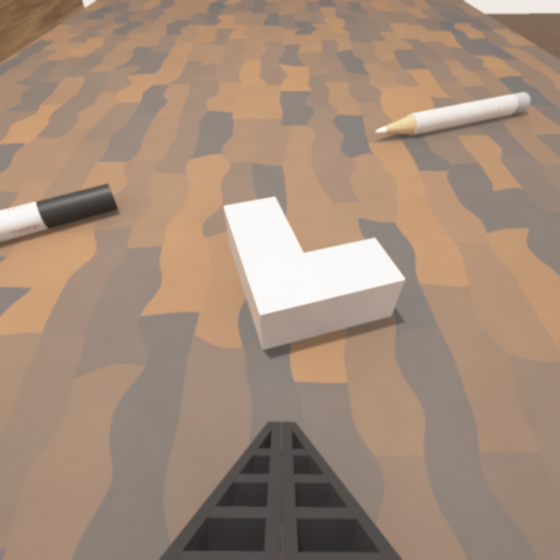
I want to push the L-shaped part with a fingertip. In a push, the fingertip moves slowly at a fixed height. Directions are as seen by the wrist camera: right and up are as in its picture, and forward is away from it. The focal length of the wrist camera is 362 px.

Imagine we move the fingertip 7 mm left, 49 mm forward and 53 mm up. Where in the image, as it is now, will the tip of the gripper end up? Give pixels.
(266, 272)

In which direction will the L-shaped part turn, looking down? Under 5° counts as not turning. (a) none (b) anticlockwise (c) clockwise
c

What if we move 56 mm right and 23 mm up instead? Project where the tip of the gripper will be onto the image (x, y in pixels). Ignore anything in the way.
(450, 359)
